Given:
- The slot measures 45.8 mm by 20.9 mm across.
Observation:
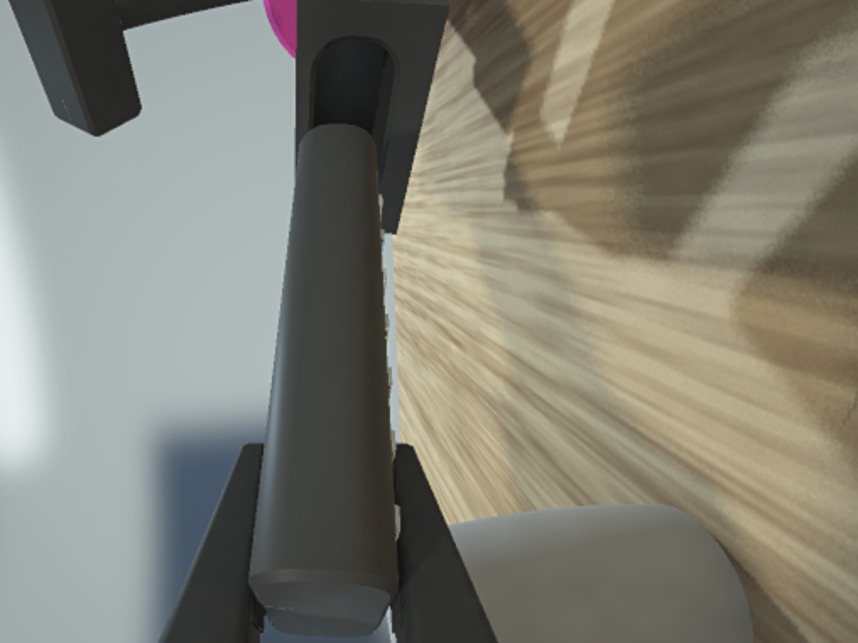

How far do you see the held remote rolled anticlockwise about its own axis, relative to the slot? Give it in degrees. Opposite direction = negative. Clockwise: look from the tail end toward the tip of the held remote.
4

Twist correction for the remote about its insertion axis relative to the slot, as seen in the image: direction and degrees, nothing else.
clockwise 4°

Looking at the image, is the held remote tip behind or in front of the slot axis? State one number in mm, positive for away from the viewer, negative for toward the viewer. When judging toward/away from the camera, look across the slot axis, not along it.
4.7

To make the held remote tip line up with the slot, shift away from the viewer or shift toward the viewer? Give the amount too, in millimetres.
Toward, 4.7 mm

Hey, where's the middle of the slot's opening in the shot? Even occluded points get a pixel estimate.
(349, 130)

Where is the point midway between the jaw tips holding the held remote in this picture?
(327, 451)

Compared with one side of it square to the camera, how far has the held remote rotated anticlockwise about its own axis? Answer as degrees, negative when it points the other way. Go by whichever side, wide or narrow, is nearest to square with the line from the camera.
1

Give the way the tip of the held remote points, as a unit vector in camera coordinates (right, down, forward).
[0.04, -0.81, 0.59]

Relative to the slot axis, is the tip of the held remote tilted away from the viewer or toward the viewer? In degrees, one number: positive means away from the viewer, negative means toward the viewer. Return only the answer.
2

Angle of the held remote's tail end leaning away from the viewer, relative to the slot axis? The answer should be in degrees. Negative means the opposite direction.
-2

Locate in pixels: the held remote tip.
(336, 203)

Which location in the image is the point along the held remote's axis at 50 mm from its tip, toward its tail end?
(331, 352)

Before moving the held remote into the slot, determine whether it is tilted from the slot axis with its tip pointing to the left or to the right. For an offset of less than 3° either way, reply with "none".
none

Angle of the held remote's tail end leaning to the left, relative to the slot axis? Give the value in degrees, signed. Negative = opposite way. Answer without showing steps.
2
